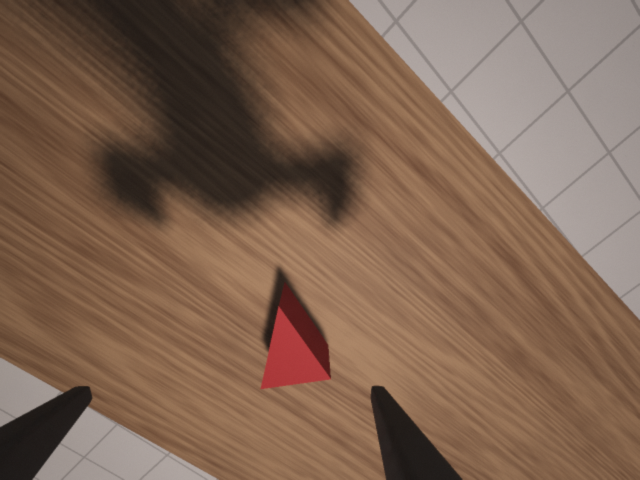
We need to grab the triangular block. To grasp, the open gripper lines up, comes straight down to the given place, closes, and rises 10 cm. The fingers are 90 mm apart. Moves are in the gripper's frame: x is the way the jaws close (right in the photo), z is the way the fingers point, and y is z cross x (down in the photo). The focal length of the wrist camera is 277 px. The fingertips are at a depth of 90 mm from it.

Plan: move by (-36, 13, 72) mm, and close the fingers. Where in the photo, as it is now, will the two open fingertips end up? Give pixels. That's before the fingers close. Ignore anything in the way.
(128, 310) and (284, 311)

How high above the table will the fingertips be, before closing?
16 mm

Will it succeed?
No.

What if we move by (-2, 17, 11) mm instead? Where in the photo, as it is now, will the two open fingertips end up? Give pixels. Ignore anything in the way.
(117, 405) and (356, 404)

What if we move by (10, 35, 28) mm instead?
(176, 406) and (374, 405)

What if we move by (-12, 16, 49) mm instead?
(148, 340) and (325, 340)

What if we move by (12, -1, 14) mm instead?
(152, 359) and (394, 360)

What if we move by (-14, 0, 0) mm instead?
(46, 392) and (328, 392)

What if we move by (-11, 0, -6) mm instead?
(37, 409) and (338, 408)

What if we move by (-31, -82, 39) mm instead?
(43, 129) and (285, 135)

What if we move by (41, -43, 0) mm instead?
(207, 268) and (521, 271)
